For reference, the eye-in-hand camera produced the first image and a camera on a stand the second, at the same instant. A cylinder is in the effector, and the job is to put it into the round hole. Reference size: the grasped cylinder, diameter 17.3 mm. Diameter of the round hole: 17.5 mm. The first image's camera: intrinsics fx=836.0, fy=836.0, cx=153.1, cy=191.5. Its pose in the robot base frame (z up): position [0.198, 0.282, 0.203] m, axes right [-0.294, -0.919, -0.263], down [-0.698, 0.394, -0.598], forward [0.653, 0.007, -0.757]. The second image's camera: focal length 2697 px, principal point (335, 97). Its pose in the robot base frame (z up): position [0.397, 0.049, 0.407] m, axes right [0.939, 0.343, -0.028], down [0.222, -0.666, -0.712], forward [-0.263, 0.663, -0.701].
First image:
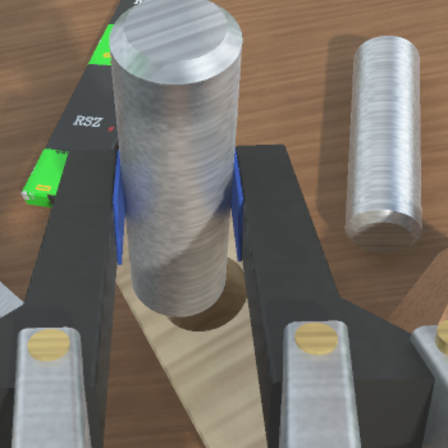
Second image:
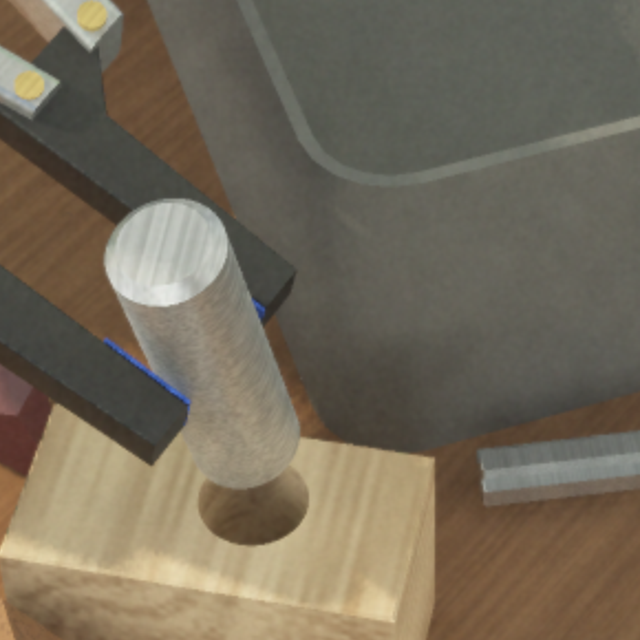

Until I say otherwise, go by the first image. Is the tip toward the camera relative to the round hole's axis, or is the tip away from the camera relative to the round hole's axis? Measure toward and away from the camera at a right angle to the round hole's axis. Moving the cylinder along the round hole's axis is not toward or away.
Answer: toward
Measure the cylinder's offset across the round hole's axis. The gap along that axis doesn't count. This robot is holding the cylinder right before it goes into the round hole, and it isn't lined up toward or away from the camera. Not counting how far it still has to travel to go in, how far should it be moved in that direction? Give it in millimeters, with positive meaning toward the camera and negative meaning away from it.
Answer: -1.8 mm
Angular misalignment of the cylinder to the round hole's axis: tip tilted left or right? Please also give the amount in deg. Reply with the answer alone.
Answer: left, 13 degrees
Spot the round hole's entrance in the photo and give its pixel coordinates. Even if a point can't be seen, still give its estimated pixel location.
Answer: (203, 291)
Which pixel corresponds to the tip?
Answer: (178, 281)
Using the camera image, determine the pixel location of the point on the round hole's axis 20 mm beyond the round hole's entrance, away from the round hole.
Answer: (178, 233)
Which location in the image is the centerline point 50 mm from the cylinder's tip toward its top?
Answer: (176, 85)
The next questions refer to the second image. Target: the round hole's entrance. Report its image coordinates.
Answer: (253, 500)
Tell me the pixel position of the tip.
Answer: (247, 443)
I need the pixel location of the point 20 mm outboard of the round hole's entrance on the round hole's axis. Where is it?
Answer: (246, 419)
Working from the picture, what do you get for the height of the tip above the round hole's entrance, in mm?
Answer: 9.1 mm
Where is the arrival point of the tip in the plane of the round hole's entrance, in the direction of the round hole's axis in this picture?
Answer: (250, 479)
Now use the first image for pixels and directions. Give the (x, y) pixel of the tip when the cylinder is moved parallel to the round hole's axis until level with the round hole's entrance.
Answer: (189, 305)
